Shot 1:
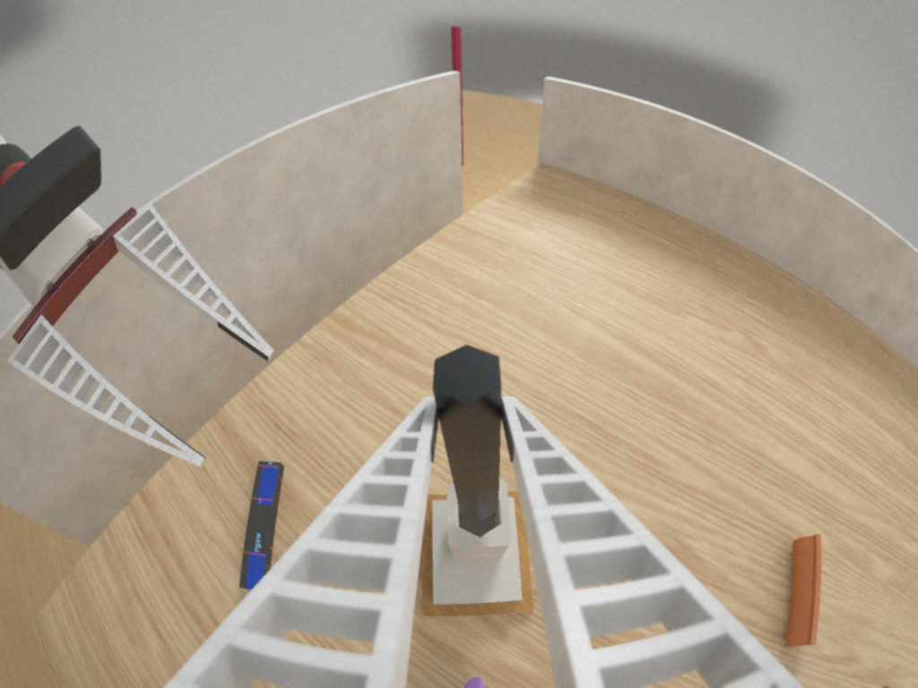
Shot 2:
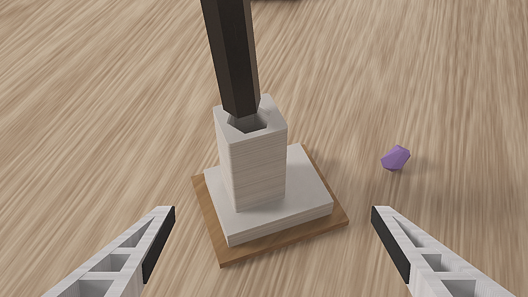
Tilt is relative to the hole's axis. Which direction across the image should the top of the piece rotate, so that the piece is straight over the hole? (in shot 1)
Right

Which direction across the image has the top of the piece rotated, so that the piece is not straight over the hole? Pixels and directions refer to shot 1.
Left

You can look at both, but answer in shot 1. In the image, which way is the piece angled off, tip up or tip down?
Tip down

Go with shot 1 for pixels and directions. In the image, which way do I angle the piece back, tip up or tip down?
Tip up

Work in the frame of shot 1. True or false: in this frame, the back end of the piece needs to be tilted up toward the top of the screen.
False

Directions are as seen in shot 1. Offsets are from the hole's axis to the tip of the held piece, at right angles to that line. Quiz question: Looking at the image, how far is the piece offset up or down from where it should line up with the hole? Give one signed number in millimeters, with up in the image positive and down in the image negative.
+4.1 mm

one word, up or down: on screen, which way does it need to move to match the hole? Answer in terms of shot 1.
down

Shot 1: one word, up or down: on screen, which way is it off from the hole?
up
